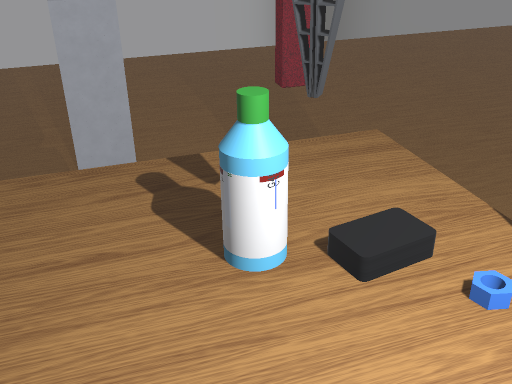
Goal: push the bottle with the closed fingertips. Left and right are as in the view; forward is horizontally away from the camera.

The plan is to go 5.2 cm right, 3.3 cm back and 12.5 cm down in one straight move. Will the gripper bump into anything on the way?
No.
